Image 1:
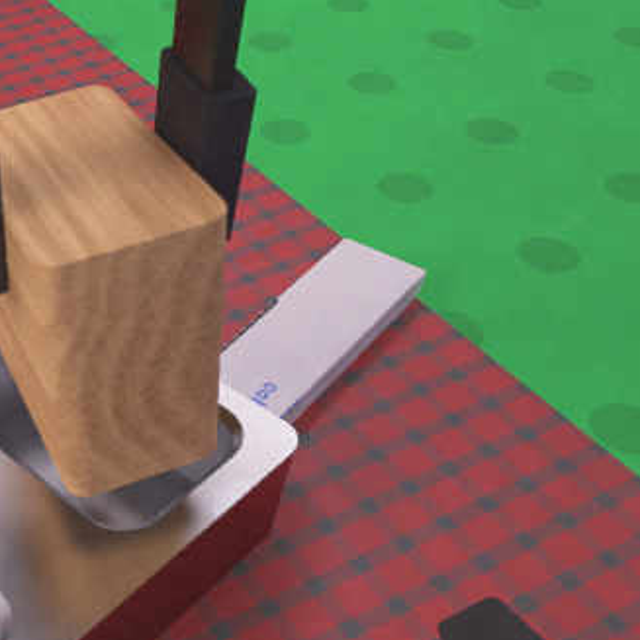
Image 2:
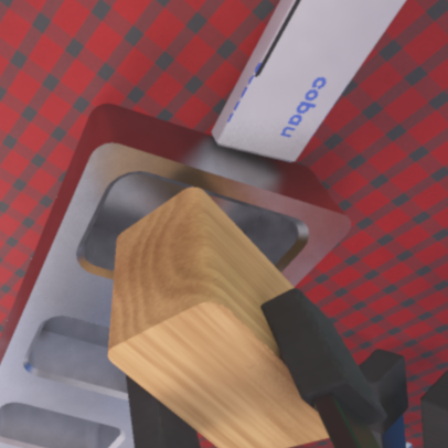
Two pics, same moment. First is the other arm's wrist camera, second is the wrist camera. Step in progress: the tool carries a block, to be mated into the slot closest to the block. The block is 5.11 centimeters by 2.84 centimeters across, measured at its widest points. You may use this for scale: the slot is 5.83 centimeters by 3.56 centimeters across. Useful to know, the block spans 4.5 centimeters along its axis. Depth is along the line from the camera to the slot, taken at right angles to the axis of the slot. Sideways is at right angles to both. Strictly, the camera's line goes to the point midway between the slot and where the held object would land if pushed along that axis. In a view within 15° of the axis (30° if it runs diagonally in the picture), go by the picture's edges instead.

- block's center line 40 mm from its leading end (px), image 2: (223, 375)
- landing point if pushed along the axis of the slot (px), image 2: (201, 252)
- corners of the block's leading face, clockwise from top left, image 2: (111, 239), (195, 181), (303, 296), (214, 335)
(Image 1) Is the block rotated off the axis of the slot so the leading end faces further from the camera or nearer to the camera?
nearer
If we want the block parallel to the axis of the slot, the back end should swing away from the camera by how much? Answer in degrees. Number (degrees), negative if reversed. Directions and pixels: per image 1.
-4
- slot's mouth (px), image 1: (80, 405)
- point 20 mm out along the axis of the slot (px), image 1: (79, 326)
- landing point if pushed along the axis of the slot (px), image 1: (98, 417)
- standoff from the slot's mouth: 0.72 cm
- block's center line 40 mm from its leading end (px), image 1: (78, 192)
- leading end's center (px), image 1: (98, 391)
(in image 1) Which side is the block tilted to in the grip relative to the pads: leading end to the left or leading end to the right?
right
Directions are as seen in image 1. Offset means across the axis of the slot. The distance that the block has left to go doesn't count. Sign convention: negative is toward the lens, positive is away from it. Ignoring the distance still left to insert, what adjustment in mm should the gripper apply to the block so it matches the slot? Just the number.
3.6
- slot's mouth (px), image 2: (186, 248)
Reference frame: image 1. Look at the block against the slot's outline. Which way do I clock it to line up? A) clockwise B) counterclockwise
B
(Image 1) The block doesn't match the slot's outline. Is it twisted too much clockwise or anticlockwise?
clockwise
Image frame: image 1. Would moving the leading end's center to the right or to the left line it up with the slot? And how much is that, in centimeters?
left, 0.36 cm
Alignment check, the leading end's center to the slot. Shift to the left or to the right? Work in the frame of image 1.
left
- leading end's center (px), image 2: (206, 267)
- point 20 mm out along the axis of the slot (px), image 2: (198, 293)
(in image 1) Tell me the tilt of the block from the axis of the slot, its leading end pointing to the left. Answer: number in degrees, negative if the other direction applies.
-5
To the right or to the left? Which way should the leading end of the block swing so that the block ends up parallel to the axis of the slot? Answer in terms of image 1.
left
